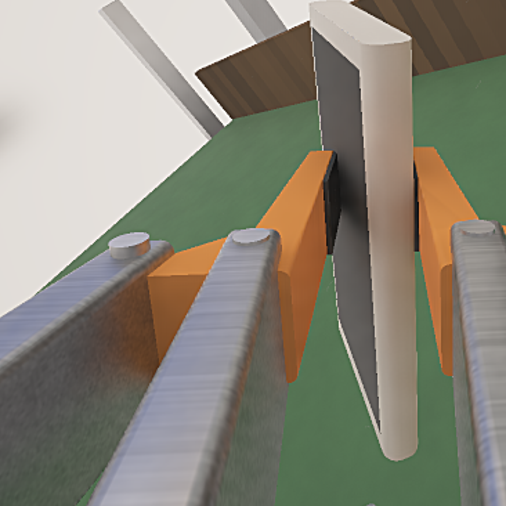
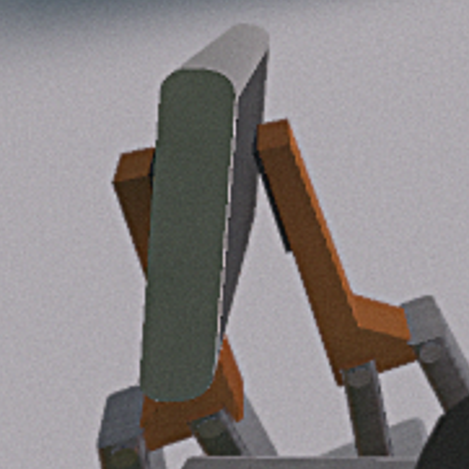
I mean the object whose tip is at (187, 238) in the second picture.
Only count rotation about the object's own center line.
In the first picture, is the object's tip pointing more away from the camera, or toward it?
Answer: away
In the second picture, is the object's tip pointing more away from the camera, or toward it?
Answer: toward
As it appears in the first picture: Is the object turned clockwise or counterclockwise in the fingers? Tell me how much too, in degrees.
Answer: 18.1 degrees counterclockwise
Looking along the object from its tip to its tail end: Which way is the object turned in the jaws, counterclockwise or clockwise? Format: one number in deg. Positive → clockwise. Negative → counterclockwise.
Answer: 18.1
